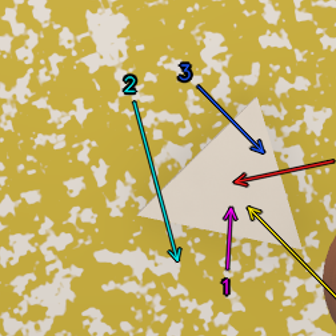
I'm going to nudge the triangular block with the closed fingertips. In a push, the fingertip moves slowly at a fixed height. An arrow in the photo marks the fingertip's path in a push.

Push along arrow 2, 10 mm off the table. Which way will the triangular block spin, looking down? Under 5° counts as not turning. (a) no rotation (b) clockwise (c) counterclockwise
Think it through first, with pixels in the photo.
The push goes from [134, 102] to [177, 260].
In the photo, it goes mostly down.
The center of mass is at [231, 185].
The push's line passes left of the center of mass.
Pushing down, left of the center of mass, turns it counterclockwise.
Answer: c
